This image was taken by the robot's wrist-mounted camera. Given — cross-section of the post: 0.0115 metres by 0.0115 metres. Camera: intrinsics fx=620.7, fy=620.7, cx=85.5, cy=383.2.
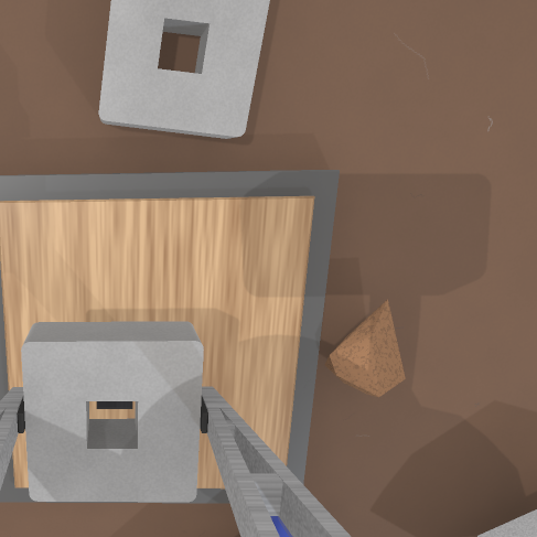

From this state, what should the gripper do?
It's lined up and straight, so slide it straight on.
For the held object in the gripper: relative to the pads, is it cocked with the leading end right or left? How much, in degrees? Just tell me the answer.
0°
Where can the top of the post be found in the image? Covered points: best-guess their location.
(114, 393)
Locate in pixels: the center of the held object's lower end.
(112, 397)
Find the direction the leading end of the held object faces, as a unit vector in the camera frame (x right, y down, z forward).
[0.04, -0.34, 0.94]
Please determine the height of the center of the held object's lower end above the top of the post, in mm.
5.7
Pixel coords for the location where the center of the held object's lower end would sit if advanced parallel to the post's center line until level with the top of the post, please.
(112, 390)
